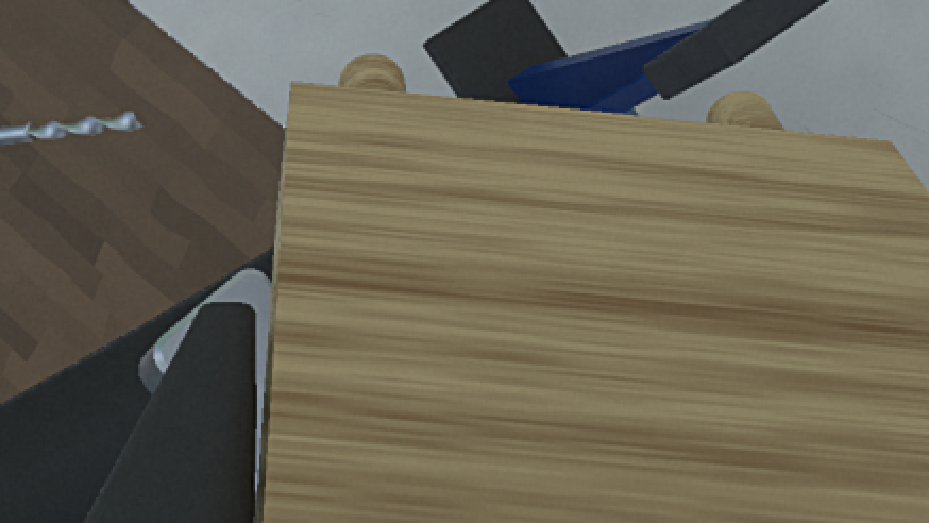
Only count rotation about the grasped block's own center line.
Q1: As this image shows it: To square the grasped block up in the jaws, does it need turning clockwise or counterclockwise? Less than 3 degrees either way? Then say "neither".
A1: Counterclockwise
